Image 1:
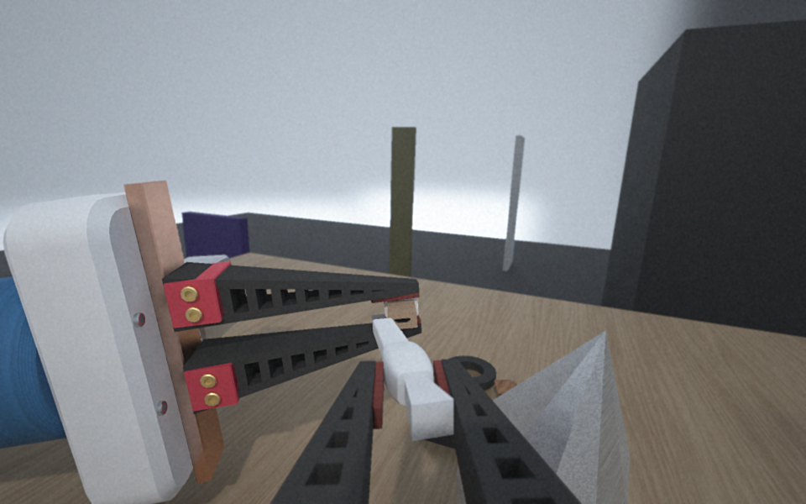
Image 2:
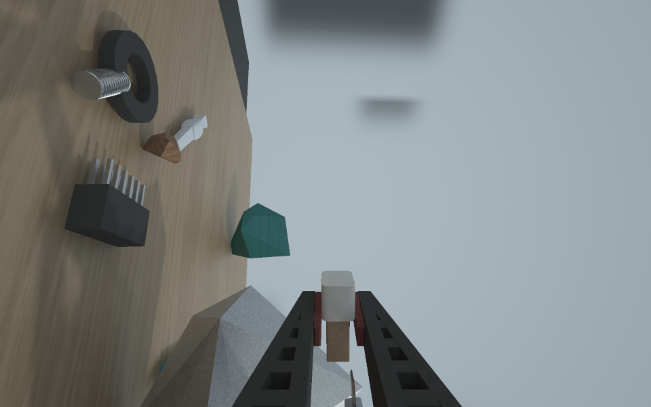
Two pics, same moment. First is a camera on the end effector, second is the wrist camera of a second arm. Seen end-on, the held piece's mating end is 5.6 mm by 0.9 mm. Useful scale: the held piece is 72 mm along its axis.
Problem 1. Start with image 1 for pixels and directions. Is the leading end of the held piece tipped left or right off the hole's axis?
left
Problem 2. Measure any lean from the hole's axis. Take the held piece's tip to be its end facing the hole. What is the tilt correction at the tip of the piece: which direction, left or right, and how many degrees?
Right, 10.8°
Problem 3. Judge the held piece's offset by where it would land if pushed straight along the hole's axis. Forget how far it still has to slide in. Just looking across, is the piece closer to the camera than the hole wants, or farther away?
closer
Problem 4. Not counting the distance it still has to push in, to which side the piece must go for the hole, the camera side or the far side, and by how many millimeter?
To the far side, 3.3 mm.
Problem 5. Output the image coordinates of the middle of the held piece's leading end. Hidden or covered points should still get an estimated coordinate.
x=377, y=315
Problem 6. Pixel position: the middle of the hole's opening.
x=402, y=320
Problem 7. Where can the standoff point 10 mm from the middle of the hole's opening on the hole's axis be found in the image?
x=403, y=331
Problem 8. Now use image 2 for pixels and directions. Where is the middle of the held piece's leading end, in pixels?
x=351, y=375
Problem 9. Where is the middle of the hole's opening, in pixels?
x=337, y=350
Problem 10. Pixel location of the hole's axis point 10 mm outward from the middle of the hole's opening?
x=337, y=380
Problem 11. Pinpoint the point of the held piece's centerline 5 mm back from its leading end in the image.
x=352, y=389
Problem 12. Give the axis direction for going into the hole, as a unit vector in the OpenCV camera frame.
[0.00, -1.00, -0.09]
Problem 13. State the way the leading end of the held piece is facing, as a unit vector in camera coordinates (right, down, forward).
[-0.08, -0.96, -0.27]
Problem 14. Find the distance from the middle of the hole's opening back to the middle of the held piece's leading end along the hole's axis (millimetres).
1.7
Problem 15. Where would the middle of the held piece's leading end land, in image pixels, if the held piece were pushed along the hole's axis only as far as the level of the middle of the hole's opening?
x=351, y=369
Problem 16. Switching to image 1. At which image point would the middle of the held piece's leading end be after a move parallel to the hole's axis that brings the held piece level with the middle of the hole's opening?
x=377, y=313
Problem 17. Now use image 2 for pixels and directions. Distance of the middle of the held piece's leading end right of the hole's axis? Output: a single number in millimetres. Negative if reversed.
4.5
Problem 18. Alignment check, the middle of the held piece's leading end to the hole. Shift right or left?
left
